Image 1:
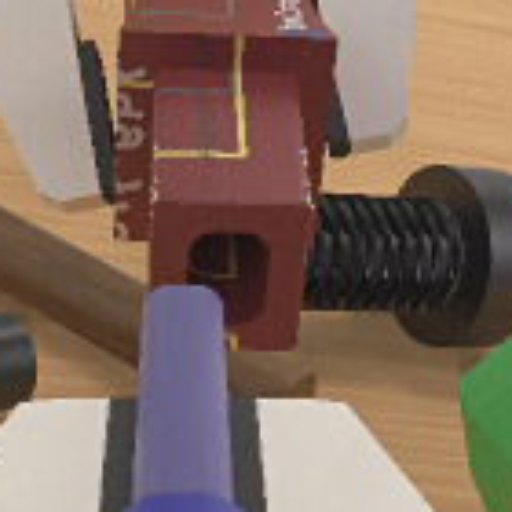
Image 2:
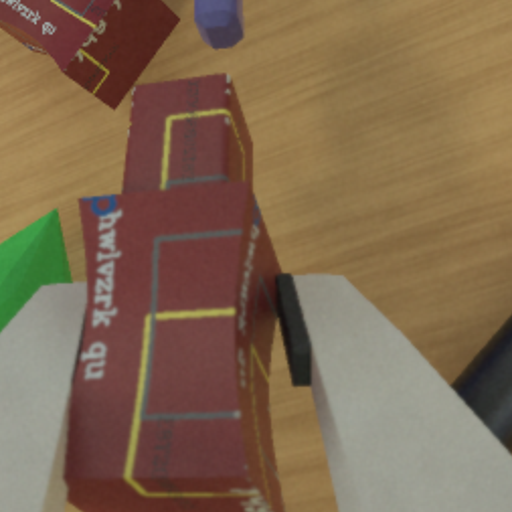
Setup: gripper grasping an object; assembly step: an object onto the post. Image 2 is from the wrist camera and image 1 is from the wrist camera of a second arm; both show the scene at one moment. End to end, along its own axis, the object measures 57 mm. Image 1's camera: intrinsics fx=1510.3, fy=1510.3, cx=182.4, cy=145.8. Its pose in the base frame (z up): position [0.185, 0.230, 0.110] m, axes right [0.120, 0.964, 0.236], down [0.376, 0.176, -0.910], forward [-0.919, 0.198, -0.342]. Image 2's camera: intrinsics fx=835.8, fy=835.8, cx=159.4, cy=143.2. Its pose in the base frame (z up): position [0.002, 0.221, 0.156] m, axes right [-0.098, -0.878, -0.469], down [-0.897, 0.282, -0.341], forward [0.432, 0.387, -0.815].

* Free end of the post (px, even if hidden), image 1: (182, 332)
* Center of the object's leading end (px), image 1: (227, 279)
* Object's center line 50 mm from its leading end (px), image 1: (214, 12)
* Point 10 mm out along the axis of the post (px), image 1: (182, 282)
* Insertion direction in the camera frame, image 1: [0.00, 0.34, -0.94]
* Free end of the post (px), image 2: (219, 37)
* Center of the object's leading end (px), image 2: (195, 116)
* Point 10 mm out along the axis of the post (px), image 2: (220, 96)
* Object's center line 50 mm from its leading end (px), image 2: (177, 451)
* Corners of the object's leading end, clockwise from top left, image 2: (131, 84), (229, 70), (254, 146), (165, 156)
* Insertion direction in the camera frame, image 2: [0.01, -0.93, 0.37]
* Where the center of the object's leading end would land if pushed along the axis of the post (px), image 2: (194, 43)
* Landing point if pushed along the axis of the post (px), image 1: (231, 341)
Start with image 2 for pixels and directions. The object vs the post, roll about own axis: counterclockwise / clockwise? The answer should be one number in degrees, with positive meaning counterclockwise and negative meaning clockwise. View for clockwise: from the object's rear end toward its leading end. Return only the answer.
2
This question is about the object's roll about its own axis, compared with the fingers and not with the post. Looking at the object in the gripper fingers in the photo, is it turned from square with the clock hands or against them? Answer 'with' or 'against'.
against
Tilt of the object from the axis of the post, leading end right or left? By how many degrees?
Right, 3°
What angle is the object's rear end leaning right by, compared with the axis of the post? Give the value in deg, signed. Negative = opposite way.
-3
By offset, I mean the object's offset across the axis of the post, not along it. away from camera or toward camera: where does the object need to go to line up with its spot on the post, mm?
toward camera, 2 mm
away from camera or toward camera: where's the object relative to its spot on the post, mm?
away from camera, 2 mm
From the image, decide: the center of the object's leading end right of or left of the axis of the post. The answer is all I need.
Left
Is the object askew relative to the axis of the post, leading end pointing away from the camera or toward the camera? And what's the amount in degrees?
Away, 15°
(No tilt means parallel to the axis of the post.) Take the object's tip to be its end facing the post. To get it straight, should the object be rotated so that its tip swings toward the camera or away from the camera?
Toward the camera
